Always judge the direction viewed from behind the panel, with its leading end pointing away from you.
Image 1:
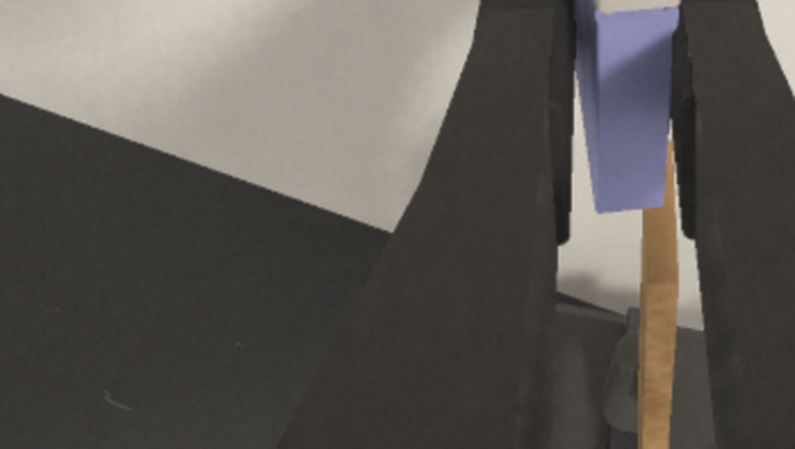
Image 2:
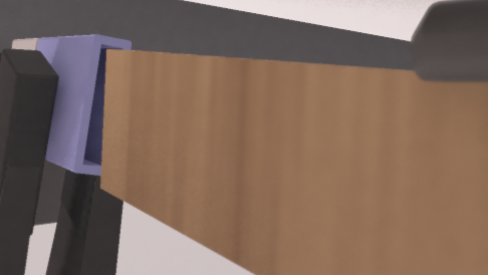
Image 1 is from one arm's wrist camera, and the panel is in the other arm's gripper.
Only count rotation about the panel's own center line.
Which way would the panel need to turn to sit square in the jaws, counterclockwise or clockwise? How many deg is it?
counterclockwise, 9°
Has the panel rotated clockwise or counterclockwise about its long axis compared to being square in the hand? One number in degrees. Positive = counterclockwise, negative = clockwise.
-9
